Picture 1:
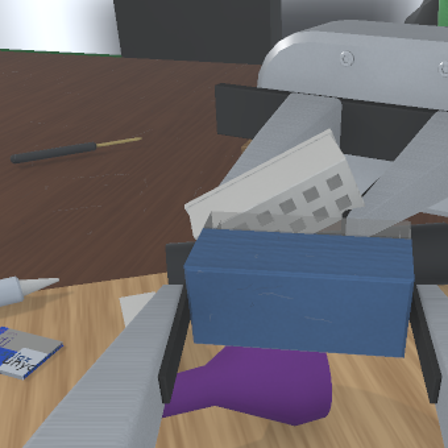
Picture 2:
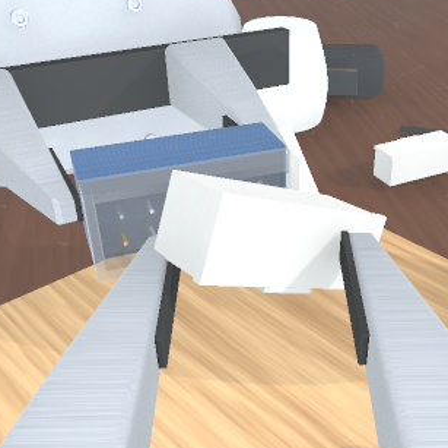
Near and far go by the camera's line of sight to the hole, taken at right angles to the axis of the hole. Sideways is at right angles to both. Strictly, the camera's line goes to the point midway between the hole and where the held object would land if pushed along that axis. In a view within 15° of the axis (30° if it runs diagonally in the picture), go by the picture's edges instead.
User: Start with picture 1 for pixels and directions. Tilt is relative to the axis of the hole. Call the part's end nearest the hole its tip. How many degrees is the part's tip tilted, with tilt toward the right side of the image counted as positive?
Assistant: 19.9°
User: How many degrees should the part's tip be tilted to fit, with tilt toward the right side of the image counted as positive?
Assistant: -19.9°
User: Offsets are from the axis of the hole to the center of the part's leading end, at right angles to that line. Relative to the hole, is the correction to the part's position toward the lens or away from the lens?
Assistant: Away from the lens
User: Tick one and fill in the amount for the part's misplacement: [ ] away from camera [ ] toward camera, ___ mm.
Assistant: Toward camera, 1 mm
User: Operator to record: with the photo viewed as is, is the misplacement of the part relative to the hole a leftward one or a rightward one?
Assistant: Leftward
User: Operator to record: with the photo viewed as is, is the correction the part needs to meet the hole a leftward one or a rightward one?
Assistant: Rightward
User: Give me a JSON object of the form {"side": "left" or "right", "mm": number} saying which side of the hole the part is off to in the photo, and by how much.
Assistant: {"side": "left", "mm": 8}
